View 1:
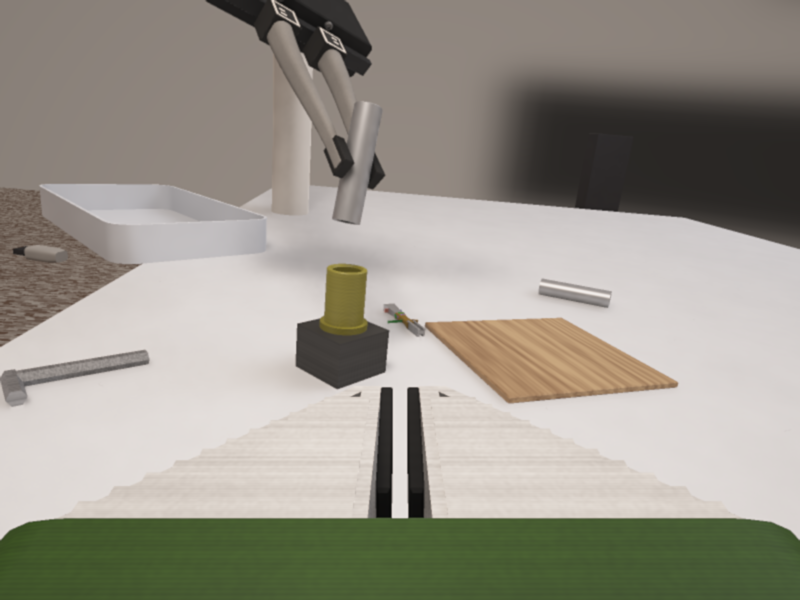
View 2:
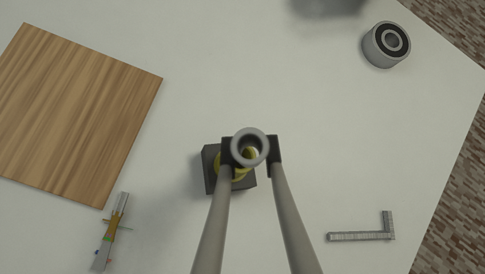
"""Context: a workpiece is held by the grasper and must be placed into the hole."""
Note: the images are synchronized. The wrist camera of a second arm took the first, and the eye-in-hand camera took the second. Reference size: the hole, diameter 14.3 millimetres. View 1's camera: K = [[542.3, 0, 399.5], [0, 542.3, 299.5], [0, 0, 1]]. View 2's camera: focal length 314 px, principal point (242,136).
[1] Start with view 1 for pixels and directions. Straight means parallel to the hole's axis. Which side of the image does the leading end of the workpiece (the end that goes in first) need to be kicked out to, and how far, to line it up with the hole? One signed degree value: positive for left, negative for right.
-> -7°
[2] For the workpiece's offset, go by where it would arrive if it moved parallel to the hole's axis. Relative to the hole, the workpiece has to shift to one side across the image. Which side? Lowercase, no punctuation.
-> right
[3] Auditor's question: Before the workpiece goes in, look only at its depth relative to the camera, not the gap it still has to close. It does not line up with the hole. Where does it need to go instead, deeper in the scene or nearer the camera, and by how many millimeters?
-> Nearer the camera, 3 mm
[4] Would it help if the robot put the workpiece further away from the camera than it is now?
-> No
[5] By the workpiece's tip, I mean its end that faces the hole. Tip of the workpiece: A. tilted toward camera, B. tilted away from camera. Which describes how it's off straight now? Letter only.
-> A
